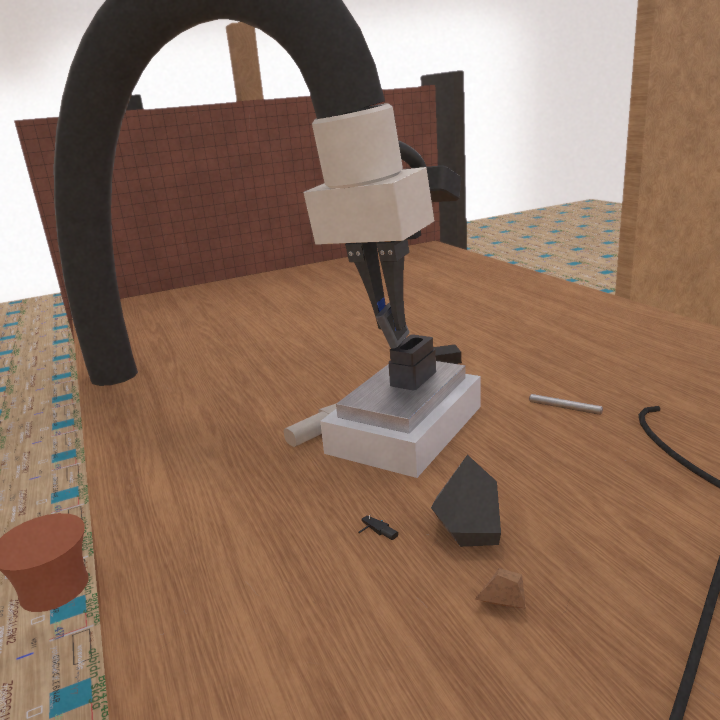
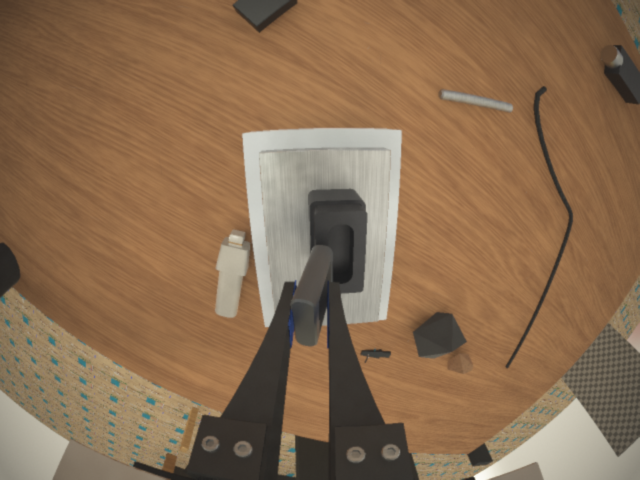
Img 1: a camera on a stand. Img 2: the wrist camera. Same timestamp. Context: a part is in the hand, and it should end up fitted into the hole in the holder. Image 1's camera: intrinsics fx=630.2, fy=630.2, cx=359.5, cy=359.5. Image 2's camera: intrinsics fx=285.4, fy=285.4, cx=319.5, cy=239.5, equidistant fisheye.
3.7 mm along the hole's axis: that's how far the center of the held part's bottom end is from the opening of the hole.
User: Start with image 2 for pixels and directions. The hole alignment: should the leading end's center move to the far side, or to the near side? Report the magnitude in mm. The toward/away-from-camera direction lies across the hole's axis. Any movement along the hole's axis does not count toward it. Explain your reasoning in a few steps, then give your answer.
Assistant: Image 2: leading end at (322, 269), hole at (341, 255)
Image 1: leading end at (400, 340), hole at (411, 343)
Let g be the gap along the axis, d the offset away from image 2's camera, and s the offset to the right in image 2
s ≈ -10.0 mm
In image 2 it looks 3.8 mm out along the axis: 0.47 g + 0.88 d + 0.07 s = 3.8
In image 1 it looks 3.5 mm out along the axis: 0.93 g - 0.35 d - 0.11 s = 3.5
Solving: g = 3.8 mm, d = 3.1 mm
Answer: near side, 3.1 mm

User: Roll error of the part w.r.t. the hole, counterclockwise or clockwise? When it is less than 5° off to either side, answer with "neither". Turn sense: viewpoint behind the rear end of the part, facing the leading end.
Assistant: neither

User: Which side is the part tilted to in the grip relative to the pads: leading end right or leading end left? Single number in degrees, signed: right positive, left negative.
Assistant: +11

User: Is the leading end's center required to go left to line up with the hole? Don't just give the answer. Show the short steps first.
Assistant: Leading end at (322, 269), hole at (341, 255)
Gap along the axis ≈ 3.7 mm
Pushed straight in, it lands at (322, 265)
Its miss has a component of 20.4 px left
Scale that way ≈ 2.05 px/mm
Offset = 20.4 / 2.05 = 10.0 mm
Answer: no

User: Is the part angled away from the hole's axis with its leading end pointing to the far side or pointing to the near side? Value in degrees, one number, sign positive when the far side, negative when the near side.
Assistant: -9

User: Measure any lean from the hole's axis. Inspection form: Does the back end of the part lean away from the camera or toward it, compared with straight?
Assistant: The back end leans 9° away from the camera.

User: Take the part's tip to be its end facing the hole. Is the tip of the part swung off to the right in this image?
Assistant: Yes.
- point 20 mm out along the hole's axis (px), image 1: (410, 323)
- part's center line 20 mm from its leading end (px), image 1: (391, 322)
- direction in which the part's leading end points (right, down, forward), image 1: [0.42, 0.83, 0.37]
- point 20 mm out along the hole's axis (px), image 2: (347, 276)
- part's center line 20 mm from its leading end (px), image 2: (313, 299)
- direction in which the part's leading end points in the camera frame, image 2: [0.22, -0.57, 0.79]
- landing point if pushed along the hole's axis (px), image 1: (400, 344)
